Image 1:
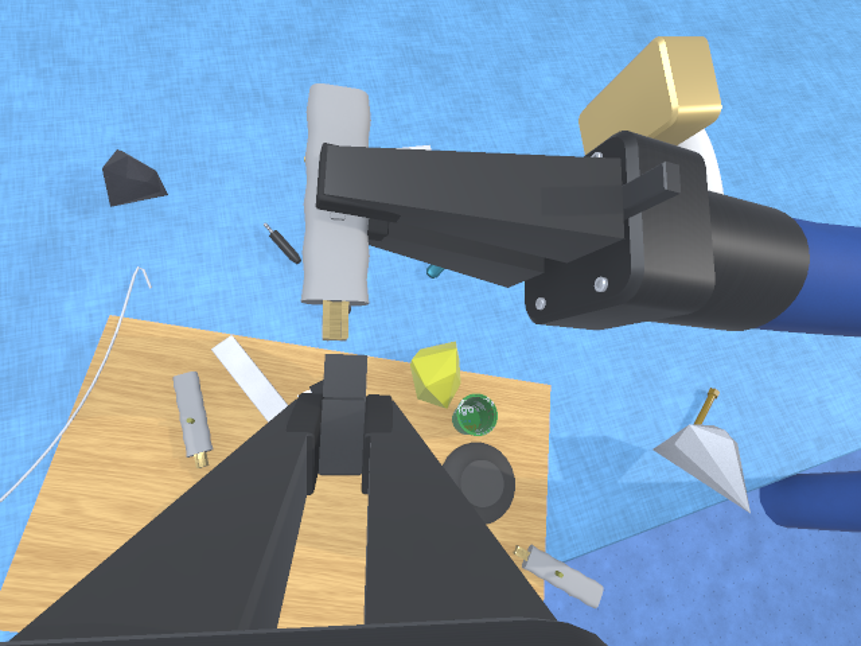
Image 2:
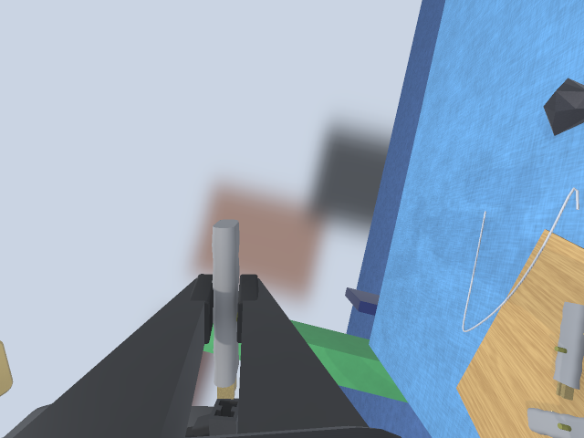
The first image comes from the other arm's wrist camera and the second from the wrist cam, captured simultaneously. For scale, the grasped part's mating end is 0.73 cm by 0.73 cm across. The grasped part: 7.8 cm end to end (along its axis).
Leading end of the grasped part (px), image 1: (334, 339)
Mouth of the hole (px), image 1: (347, 355)
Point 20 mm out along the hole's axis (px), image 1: (350, 288)
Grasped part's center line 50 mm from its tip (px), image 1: (337, 178)
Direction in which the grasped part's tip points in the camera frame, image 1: [0.01, 0.99, -0.13]
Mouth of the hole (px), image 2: (226, 408)
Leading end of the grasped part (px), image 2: (227, 392)
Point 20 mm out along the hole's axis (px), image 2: (225, 368)
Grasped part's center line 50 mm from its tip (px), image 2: (226, 288)
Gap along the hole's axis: 4.4 mm
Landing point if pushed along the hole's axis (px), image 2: (227, 401)
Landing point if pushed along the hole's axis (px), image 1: (334, 354)

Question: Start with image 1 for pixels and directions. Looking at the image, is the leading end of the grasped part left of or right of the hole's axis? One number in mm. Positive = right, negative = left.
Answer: -3.9

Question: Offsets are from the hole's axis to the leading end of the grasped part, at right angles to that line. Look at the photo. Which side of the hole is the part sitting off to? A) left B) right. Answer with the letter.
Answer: A

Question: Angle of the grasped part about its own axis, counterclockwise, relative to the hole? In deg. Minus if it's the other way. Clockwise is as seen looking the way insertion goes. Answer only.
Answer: 7

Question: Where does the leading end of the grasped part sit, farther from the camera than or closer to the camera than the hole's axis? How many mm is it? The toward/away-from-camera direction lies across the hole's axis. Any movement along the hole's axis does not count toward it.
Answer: Closer, 0.5 mm
